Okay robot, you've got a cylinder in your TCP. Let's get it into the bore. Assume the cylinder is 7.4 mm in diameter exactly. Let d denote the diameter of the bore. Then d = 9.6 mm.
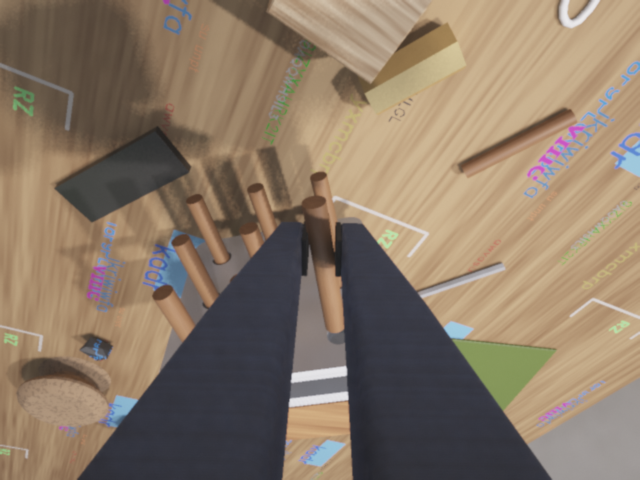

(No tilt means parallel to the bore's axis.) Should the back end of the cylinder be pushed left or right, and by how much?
Left, 4°

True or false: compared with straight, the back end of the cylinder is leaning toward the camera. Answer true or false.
false

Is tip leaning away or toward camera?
toward

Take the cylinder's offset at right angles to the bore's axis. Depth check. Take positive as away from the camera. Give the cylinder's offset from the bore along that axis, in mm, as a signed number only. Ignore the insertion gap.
-2.7

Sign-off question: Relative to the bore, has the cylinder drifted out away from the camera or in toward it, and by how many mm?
In toward the camera, 2.7 mm

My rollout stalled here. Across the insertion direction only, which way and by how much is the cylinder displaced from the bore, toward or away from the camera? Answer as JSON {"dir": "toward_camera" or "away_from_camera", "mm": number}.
{"dir": "toward_camera", "mm": 2.7}
